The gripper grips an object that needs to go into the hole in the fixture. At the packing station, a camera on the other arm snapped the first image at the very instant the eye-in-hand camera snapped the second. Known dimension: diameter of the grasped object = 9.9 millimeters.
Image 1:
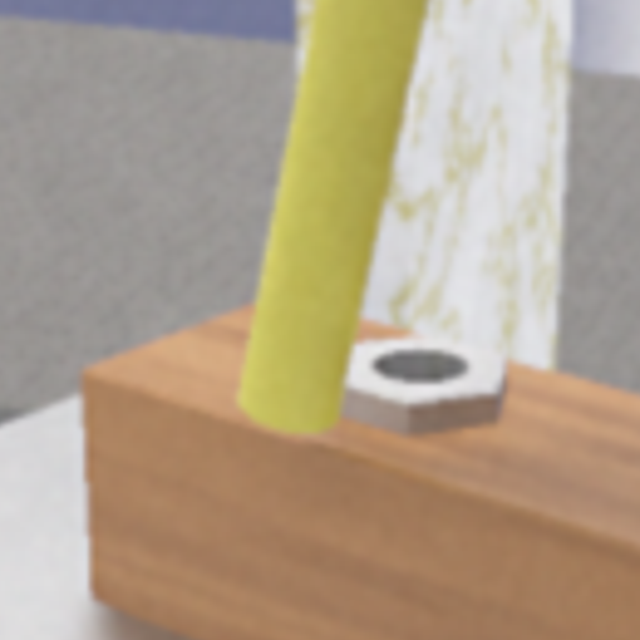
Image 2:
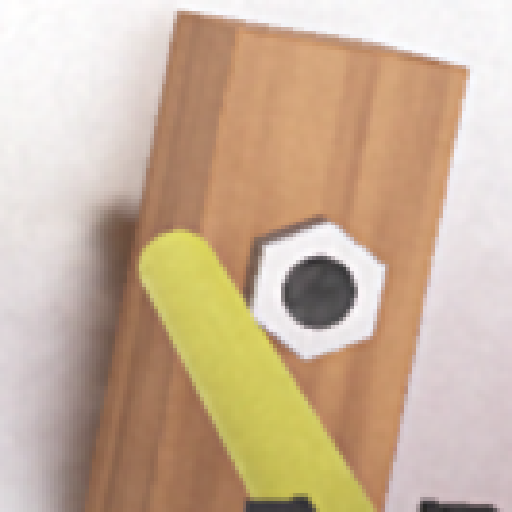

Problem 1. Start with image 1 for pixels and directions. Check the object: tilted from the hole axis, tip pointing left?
yes

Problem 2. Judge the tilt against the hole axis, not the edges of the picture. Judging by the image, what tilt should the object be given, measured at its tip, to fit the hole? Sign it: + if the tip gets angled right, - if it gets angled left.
10.7°

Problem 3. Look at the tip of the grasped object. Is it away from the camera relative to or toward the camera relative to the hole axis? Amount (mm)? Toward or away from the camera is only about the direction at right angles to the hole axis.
toward, 15.1 mm

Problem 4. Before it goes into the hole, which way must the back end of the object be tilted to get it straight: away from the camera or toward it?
The back end must be tilted 6.9° away from the camera.

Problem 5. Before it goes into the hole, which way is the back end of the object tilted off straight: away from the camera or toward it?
The back end is tilted 6.9° toward the camera.
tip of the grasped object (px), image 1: [289, 407]
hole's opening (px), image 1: [420, 365]
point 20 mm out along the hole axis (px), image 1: [425, 174]
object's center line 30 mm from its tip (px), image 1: [348, 117]
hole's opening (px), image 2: [319, 292]
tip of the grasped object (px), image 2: [176, 264]
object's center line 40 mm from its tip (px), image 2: [286, 460]
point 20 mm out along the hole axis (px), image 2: [389, 346]
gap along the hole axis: 1.2 mm
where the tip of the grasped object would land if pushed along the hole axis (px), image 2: [173, 262]
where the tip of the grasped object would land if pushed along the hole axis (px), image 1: [289, 419]

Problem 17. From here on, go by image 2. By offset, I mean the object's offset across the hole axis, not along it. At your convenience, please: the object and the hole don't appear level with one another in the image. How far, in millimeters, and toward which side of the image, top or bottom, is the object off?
Toward the top, 4.1 mm

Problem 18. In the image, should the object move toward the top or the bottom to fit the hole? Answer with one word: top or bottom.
bottom
